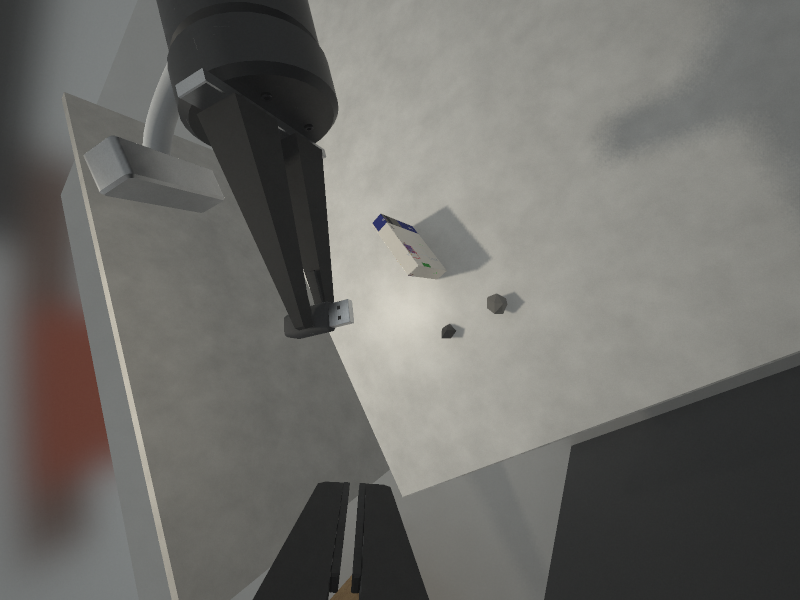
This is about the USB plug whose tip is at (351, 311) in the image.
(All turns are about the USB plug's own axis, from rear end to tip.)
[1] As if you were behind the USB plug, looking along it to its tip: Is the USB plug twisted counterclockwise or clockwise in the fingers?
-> counterclockwise

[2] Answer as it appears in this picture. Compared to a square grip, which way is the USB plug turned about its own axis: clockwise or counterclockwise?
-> clockwise

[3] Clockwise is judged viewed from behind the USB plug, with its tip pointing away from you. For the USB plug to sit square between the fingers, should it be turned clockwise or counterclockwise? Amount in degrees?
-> clockwise, 17.7°

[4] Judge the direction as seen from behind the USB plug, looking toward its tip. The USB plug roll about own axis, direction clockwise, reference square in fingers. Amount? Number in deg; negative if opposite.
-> -17.7
